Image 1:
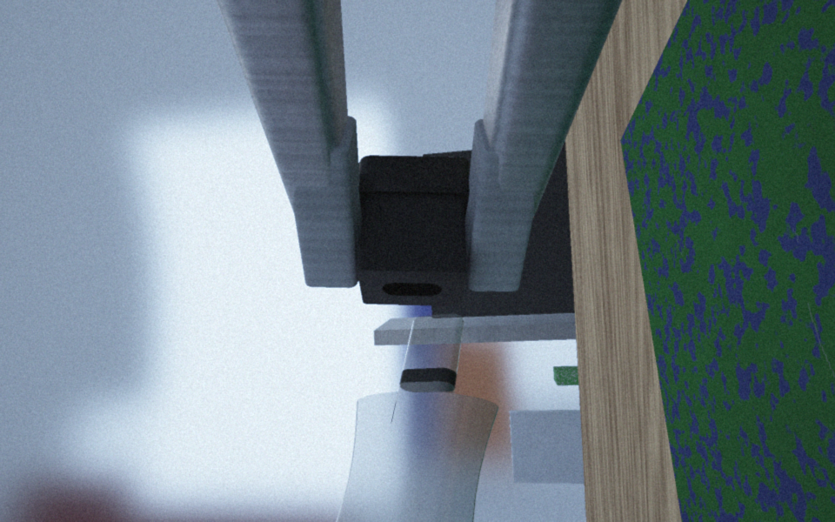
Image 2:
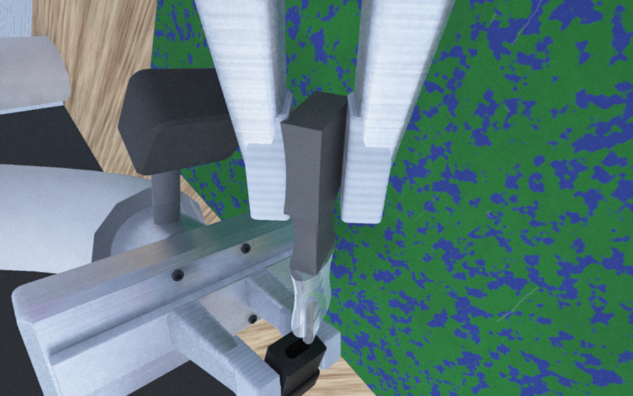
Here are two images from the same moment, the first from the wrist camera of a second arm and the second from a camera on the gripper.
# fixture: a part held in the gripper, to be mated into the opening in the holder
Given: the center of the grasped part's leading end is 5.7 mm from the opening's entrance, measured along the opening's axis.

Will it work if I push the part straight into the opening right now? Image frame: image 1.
No. Tilt the part's rear end 10° right and 7° away from the camera, pivoting on its tip. Twist it 27° clockwise, as seen from its rear end. Move the part 4.6 mm left. Then slide it straight in.

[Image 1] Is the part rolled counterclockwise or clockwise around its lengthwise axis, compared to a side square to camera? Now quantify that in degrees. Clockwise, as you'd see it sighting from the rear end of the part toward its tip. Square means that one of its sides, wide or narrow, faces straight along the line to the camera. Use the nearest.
Counterclockwise, 28°

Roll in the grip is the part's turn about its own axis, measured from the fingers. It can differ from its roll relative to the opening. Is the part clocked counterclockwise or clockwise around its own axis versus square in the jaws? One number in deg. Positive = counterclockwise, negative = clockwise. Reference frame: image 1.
-20
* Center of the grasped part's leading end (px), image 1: (438, 320)
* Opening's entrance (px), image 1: (412, 289)
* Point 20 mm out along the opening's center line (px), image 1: (409, 404)
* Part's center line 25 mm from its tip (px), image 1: (410, 474)
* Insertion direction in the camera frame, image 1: [0.01, -0.86, 0.52]
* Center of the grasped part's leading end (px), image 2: (311, 332)
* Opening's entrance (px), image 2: (297, 347)
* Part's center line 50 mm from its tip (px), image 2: (314, 228)
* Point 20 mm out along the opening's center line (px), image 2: (310, 313)
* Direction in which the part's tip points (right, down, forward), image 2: [-0.03, 0.79, 0.61]
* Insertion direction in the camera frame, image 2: [-0.23, 0.79, 0.57]
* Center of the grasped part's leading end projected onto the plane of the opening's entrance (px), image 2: (307, 341)
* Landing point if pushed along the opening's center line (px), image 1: (438, 290)

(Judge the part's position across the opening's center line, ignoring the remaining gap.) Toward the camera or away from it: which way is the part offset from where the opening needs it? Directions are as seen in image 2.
Away

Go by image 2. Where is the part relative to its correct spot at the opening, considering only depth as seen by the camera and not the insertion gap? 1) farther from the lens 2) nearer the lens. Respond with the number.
1
